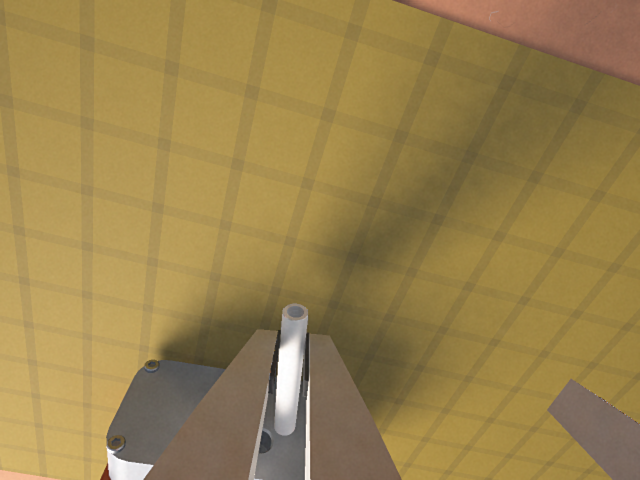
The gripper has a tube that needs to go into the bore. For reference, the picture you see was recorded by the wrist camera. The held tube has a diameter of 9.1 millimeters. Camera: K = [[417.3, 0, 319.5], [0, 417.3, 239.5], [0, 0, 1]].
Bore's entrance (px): (259, 440)
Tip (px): (284, 425)
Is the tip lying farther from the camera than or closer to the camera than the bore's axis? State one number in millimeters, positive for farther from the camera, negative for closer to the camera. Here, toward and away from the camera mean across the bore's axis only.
8.9
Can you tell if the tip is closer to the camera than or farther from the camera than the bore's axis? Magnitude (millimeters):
8.9 mm farther
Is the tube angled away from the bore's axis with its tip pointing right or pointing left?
Right
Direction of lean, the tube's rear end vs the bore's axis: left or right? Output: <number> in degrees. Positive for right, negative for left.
-6
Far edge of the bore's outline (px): (262, 429)
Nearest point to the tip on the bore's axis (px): (260, 439)
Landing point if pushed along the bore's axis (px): (284, 426)
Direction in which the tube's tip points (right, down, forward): [-0.10, 0.85, 0.52]
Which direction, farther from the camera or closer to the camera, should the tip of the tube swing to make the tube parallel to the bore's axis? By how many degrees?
1° closer
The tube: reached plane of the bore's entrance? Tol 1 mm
Yes
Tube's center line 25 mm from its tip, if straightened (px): (295, 387)
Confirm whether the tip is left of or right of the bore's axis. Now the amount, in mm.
8.6 mm right
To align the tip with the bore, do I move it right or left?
Left
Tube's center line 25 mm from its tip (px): (288, 387)
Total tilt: 7°
